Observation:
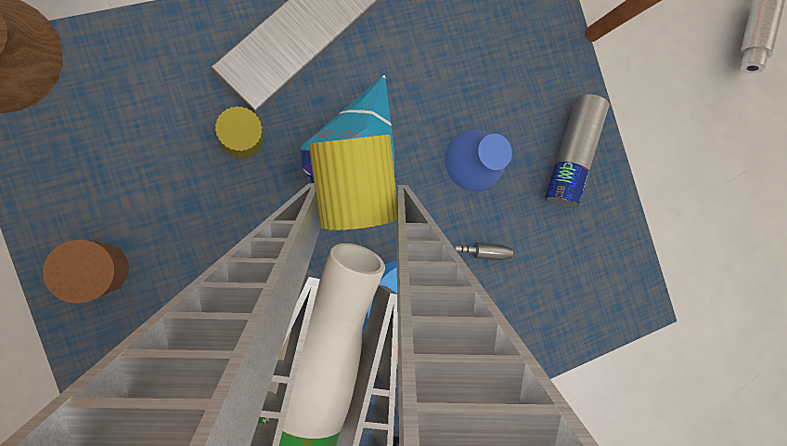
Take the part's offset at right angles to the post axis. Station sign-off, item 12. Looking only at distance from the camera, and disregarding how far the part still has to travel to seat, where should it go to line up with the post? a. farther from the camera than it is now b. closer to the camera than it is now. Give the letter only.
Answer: b

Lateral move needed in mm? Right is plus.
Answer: 3.5 mm

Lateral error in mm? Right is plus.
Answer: -3.5 mm

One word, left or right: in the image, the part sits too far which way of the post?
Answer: left

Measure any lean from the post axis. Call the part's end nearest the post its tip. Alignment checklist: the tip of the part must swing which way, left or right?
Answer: left

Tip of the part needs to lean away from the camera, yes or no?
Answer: Yes
